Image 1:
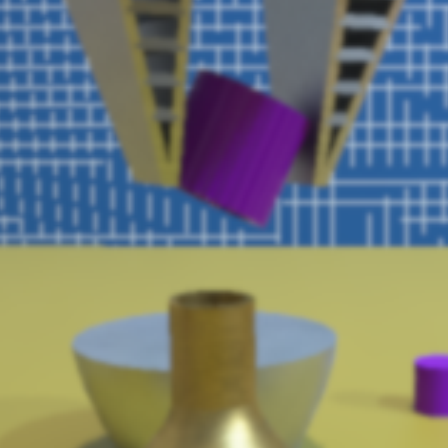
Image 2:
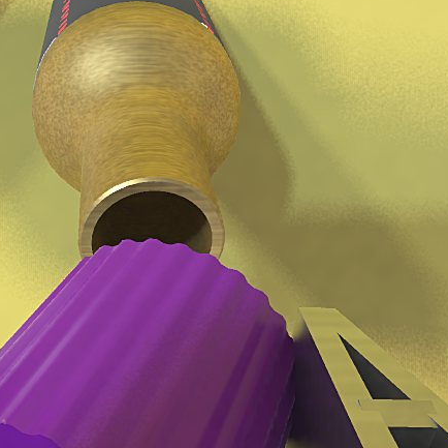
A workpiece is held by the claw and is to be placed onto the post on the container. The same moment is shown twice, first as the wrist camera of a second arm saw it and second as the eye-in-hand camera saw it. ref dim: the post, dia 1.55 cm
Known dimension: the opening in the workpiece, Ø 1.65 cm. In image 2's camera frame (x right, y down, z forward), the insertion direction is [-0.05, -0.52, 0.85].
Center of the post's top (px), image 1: (211, 298)
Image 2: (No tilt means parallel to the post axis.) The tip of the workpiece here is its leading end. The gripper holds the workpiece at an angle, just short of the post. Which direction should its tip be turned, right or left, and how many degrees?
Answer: Left, 27 degrees
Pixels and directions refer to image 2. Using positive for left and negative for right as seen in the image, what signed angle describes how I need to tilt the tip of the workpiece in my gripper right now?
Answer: 27°
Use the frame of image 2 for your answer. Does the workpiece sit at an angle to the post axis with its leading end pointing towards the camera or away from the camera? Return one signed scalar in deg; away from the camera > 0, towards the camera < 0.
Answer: 5
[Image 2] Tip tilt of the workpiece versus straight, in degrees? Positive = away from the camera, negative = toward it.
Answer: +5°
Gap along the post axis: 17.0 mm
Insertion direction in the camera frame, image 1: [0.00, 0.96, 0.28]
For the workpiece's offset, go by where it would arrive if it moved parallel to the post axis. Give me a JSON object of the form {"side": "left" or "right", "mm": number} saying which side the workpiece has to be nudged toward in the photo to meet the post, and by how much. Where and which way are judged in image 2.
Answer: {"side": "left", "mm": 0.7}
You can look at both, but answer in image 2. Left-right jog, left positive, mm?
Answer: 0.7 mm
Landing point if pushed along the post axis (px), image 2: (157, 234)
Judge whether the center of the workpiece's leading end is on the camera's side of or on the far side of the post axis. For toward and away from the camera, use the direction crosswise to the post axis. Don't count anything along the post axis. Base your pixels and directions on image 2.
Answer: Camera's side
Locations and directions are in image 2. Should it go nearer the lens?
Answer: No
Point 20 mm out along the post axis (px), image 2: (168, 389)
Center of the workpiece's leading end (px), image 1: (208, 201)
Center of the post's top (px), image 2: (152, 243)
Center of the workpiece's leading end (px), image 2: (173, 351)
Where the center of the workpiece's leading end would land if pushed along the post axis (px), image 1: (211, 299)
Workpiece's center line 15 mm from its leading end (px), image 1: (244, 120)
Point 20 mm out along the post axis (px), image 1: (208, 183)
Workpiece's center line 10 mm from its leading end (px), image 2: (120, 441)
